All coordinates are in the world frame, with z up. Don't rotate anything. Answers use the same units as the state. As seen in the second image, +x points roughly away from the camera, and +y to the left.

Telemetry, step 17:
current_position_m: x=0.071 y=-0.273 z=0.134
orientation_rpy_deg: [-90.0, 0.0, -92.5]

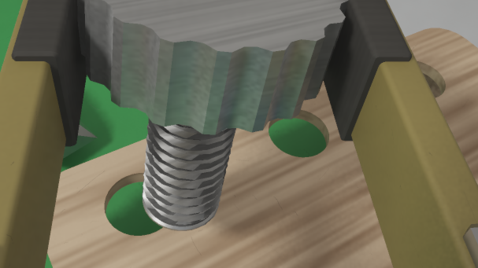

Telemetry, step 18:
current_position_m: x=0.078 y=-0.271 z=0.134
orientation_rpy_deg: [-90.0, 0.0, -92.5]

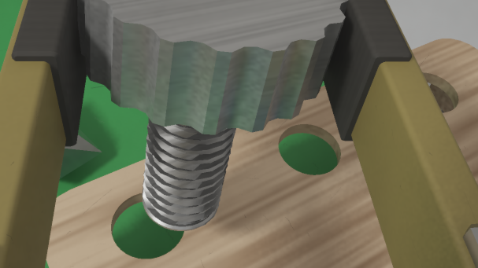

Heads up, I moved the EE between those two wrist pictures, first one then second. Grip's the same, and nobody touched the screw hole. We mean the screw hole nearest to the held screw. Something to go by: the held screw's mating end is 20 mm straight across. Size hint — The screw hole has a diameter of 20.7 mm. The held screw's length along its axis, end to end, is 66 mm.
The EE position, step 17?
x=0.071 y=-0.273 z=0.134

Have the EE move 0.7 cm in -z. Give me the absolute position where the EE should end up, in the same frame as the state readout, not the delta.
x=0.078 y=-0.271 z=0.127
